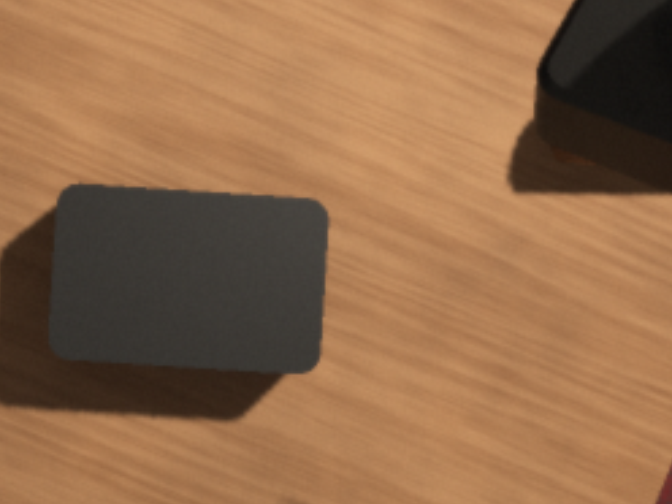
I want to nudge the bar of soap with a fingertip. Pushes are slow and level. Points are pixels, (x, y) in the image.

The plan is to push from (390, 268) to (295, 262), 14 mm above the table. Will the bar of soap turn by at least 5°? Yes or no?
No
